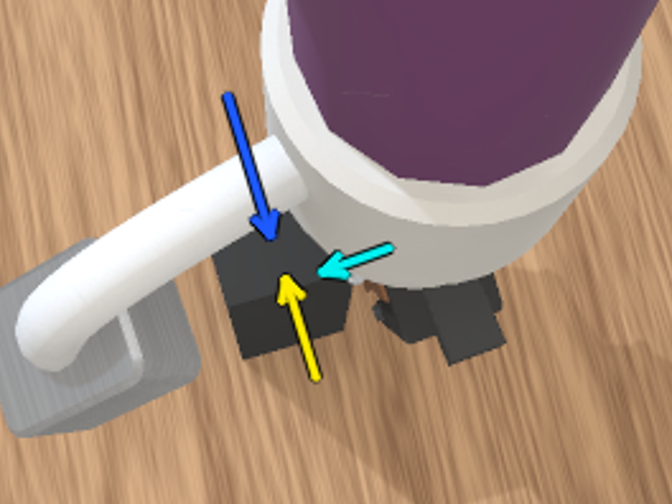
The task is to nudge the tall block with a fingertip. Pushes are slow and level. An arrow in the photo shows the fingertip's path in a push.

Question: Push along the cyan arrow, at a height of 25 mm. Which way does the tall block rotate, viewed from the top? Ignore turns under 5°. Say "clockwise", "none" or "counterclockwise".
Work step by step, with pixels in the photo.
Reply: The push goes from (389, 247) to (322, 272).
In the photo, it goes mostly left.
The center of mass is at (279, 277). Projected to the push's height, it's at (280, 287).
The push's line passes through the center of mass.
Pushing left, through the center of mass, slides it with almost no turn.
Answer: none
